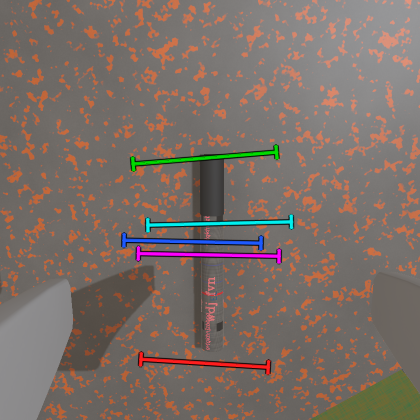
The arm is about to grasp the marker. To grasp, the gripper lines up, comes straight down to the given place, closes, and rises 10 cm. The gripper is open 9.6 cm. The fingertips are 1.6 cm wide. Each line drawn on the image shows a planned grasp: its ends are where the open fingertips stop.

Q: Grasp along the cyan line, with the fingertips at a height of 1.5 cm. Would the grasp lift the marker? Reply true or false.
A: false
